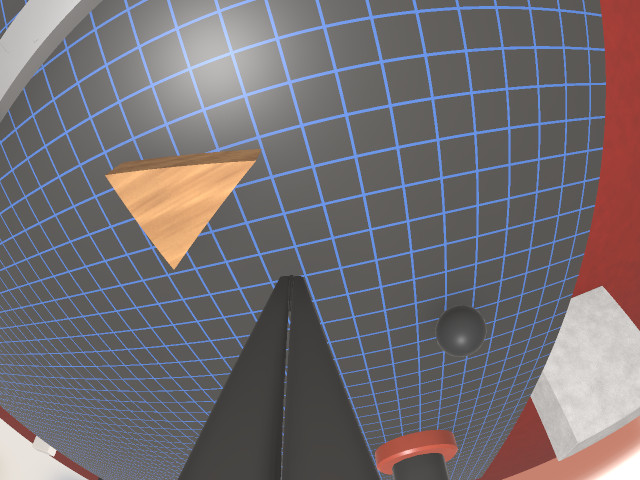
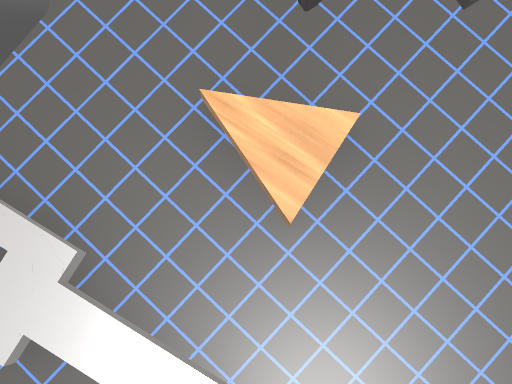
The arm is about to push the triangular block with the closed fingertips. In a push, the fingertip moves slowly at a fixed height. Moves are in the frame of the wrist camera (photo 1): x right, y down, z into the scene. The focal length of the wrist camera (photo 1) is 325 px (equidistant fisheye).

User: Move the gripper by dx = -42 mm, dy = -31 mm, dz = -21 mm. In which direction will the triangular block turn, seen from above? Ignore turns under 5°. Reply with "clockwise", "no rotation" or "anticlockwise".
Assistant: no rotation

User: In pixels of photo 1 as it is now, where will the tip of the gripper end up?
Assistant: (188, 209)

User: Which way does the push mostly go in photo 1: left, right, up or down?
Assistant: left

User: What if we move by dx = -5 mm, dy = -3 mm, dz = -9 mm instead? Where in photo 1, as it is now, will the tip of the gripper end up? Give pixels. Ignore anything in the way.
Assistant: (279, 276)

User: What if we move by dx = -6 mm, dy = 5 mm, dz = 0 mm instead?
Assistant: (278, 290)
